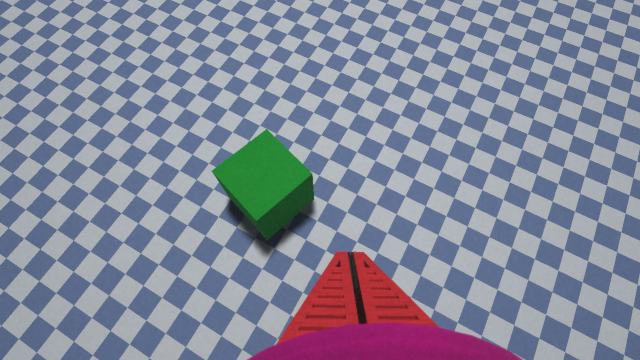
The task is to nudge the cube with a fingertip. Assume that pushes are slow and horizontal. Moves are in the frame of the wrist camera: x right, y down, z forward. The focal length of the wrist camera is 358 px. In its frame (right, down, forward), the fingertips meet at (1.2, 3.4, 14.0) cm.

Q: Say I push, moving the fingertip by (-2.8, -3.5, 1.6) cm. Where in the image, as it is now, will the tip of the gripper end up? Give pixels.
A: (282, 177)

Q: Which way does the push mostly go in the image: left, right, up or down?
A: up

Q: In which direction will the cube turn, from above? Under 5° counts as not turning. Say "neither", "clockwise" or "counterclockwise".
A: counterclockwise
